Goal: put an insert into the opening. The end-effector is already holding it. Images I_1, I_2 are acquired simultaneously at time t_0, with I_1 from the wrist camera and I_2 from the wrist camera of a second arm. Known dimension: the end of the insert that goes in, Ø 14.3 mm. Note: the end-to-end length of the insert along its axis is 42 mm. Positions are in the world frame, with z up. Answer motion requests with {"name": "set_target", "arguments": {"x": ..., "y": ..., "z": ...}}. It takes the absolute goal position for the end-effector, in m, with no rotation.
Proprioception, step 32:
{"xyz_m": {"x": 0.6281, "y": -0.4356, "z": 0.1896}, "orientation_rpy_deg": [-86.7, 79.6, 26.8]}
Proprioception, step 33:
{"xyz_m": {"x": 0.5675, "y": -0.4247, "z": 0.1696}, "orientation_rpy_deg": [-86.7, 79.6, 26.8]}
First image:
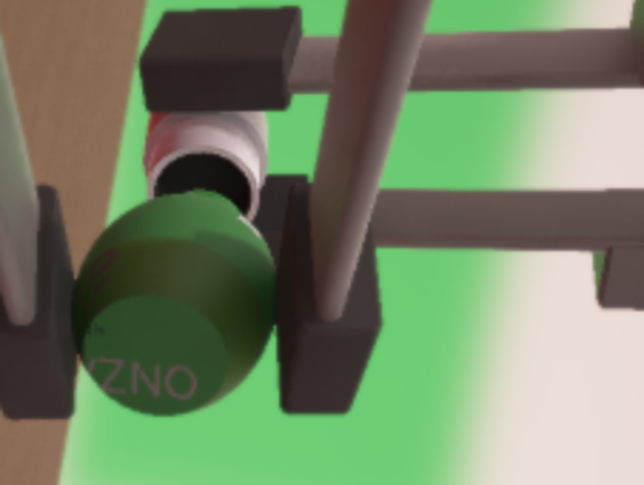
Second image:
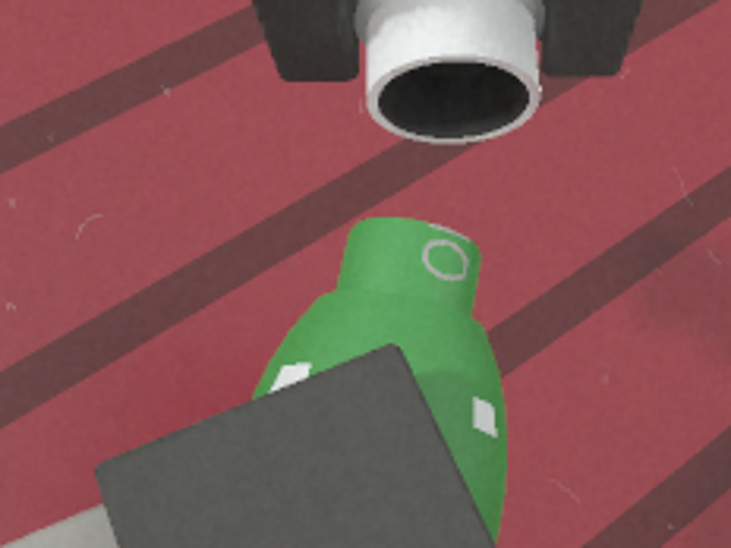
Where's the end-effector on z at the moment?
0.1696 m
